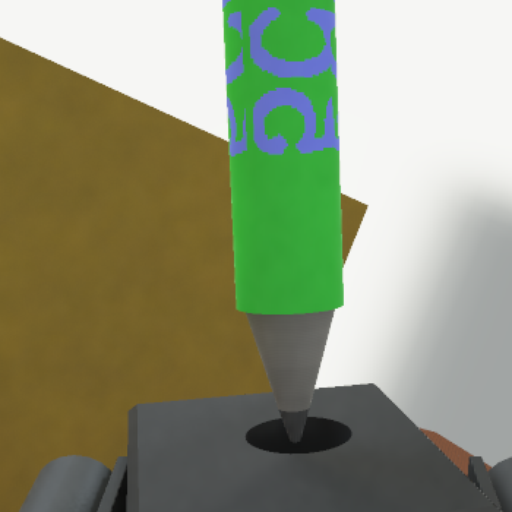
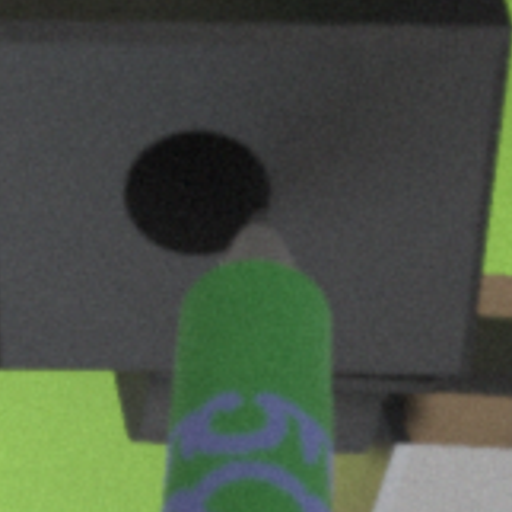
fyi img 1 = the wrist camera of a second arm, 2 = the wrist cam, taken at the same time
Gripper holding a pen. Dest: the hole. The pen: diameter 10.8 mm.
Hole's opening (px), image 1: (298, 434)
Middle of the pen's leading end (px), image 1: (295, 440)
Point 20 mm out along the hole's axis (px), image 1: (292, 250)
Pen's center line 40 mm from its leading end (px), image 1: (280, 38)
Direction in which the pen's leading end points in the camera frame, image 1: [0.04, 0.99, 0.13]
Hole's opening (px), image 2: (197, 194)
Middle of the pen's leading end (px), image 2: (259, 216)
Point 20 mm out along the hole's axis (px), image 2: (197, 351)
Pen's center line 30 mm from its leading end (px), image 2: (248, 469)
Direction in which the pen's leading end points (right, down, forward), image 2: [0.05, -0.59, 0.80]
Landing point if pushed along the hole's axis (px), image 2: (259, 208)
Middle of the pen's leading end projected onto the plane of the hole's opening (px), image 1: (295, 451)
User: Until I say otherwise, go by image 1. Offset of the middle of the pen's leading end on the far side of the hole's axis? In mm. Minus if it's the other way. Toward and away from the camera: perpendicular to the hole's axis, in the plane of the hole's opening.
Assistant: -5.0
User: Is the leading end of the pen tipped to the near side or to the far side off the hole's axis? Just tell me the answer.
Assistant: Near side
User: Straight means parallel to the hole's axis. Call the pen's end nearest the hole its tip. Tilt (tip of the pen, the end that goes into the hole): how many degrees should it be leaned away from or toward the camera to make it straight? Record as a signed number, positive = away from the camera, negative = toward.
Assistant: 3°
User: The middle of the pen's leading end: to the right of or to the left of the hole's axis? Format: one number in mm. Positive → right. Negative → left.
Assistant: -0.4
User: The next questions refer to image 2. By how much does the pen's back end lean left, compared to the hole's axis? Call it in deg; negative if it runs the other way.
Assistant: +3
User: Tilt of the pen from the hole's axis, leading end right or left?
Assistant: Right
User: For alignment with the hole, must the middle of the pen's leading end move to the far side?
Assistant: No
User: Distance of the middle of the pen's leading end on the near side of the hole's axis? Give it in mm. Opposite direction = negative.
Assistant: -1.5
